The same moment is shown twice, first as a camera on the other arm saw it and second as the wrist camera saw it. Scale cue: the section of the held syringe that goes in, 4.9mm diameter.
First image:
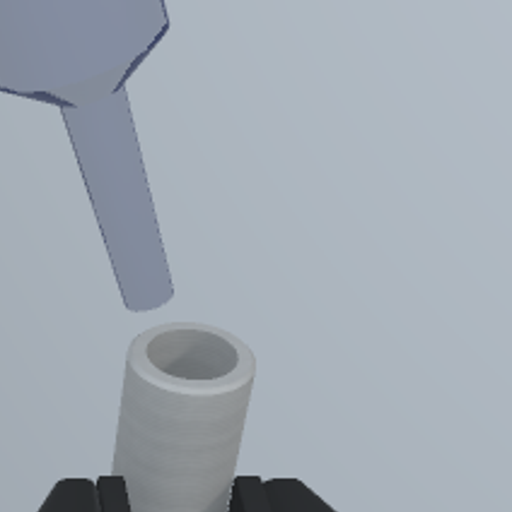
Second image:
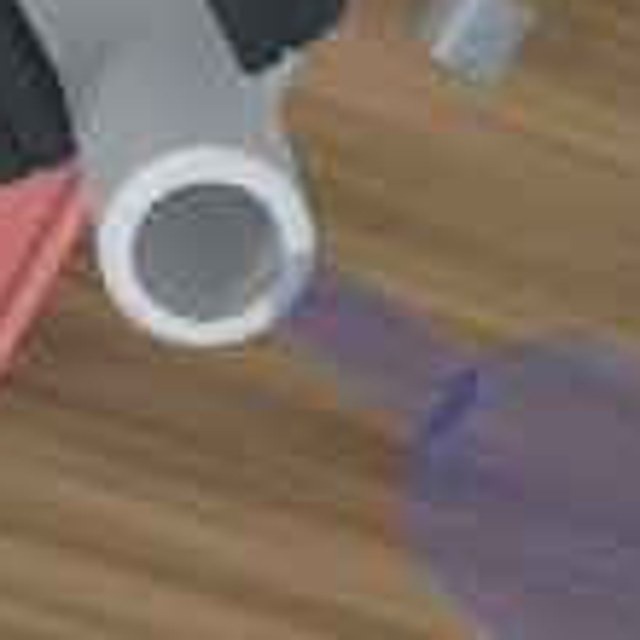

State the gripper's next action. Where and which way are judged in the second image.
Tilt the held syringe's back end 21° to the left and 4° toward the viewer, pivoting on its tip. Move the held syringe 3.9 mm to the left and 1.0 mm toward the viewer. Then guide it straight in.
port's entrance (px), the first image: (192, 354)
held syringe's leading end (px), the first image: (149, 299)
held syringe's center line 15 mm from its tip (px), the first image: (98, 120)
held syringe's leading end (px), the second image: (303, 289)
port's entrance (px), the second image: (207, 252)
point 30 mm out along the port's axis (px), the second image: (289, 578)
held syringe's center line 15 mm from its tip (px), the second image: (470, 422)
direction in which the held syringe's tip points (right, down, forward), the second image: [-0.55, -0.55, 0.63]
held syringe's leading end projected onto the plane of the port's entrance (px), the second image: (292, 251)
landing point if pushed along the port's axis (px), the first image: (143, 341)

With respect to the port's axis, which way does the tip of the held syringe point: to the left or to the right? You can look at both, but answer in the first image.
right

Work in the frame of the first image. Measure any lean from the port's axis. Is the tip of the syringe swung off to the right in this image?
Yes.

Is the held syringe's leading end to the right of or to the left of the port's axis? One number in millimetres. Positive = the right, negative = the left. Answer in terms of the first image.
-3.9

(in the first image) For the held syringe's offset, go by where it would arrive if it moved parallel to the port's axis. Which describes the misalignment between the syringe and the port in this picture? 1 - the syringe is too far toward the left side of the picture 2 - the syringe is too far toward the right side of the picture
1

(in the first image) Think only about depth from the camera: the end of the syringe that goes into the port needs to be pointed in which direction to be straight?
Away from the camera
